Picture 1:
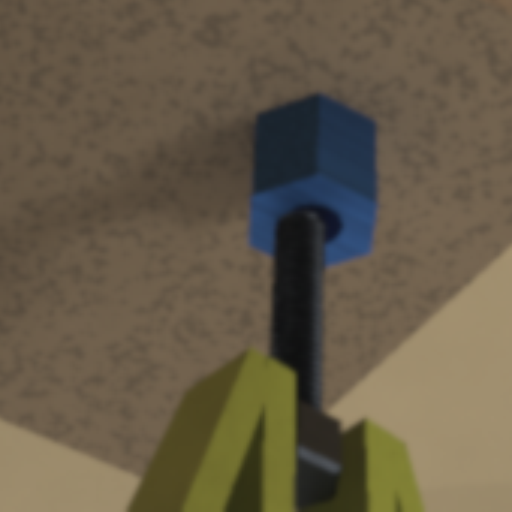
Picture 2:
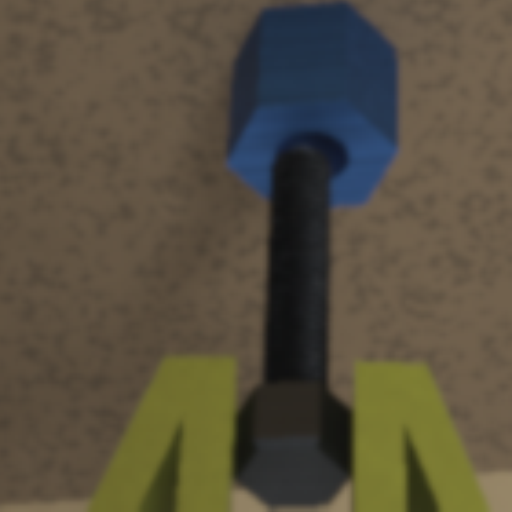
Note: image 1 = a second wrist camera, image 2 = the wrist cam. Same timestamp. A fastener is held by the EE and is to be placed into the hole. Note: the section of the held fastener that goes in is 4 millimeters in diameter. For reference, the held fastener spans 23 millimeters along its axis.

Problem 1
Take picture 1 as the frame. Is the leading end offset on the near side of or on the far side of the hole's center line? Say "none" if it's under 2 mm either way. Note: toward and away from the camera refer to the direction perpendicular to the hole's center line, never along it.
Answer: none
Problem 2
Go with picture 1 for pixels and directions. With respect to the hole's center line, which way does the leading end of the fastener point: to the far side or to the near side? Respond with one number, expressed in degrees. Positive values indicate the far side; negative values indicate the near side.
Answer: 0
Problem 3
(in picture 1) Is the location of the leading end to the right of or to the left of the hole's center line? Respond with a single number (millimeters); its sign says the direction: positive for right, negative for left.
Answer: -1
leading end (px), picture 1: [299, 226]
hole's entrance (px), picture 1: [312, 225]
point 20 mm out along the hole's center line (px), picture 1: [307, 448]
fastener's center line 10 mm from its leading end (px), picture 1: [296, 331]
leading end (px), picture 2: [301, 166]
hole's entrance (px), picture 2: [312, 157]
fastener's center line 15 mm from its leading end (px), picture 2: [295, 363]
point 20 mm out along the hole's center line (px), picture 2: [305, 428]
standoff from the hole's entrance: 0 mm
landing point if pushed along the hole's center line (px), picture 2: [301, 164]
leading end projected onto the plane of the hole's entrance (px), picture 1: [299, 225]
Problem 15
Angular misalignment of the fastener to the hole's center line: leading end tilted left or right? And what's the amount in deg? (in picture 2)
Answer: 0°
